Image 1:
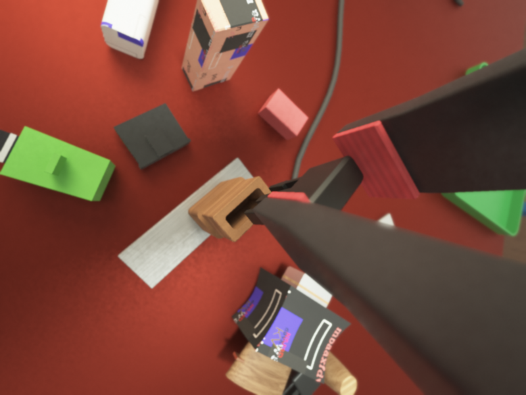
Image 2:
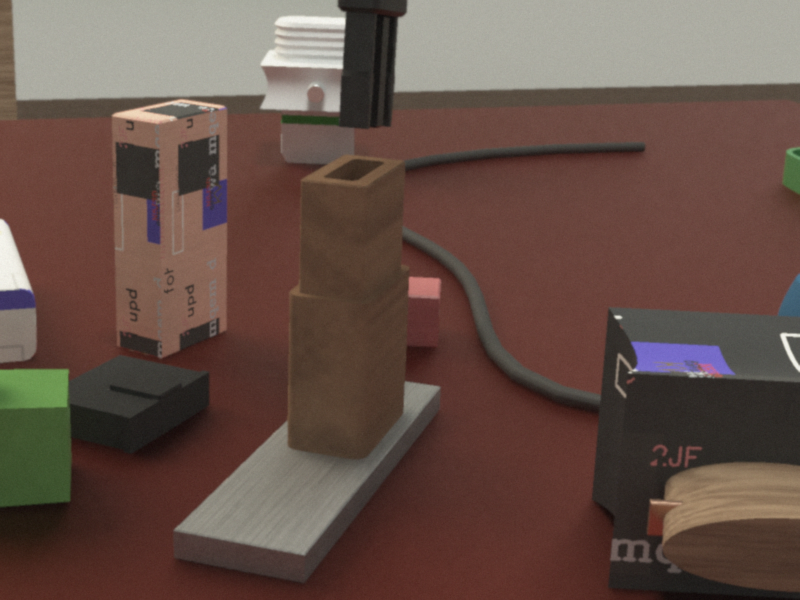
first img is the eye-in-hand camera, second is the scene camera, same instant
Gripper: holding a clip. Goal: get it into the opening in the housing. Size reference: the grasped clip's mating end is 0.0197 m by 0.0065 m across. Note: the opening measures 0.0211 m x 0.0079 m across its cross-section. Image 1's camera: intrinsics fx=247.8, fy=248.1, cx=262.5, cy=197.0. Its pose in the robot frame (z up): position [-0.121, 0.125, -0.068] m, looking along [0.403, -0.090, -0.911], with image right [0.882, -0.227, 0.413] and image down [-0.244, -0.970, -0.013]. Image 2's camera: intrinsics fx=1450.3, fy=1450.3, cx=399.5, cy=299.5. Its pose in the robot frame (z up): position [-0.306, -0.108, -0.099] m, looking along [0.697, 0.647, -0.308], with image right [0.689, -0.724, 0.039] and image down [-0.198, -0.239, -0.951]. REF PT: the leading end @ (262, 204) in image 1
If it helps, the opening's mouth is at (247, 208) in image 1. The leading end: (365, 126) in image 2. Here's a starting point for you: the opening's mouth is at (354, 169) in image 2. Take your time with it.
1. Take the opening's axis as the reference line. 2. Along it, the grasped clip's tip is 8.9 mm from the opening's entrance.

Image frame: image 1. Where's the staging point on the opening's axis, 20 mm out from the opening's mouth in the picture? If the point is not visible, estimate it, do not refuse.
(266, 210)

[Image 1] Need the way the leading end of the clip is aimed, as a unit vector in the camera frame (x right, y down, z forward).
[-0.50, 0.12, 0.86]

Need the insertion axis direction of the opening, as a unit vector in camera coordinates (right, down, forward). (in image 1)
[-0.41, 0.01, 0.91]

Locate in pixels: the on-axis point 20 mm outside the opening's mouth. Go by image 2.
(357, 78)

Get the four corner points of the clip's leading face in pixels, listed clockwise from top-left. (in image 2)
(338, 126), (364, 124), (391, 126), (367, 129)

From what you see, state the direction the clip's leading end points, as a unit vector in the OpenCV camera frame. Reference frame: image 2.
[-0.07, 0.98, 0.17]

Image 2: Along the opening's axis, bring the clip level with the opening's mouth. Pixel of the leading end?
(364, 166)

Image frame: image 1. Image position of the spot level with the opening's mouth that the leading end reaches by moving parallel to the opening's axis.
(254, 204)

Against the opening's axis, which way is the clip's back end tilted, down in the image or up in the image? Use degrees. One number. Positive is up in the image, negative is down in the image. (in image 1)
6

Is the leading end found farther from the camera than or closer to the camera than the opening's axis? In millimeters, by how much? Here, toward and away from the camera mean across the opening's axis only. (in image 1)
farther, 3.4 mm

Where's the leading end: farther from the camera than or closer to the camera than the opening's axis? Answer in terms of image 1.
farther

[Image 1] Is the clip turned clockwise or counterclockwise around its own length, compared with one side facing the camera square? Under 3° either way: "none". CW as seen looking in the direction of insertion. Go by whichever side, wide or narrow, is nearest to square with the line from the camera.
counterclockwise

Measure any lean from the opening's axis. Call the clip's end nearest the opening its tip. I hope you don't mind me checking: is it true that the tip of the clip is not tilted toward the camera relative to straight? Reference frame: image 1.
No

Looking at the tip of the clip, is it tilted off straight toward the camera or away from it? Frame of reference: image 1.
Toward
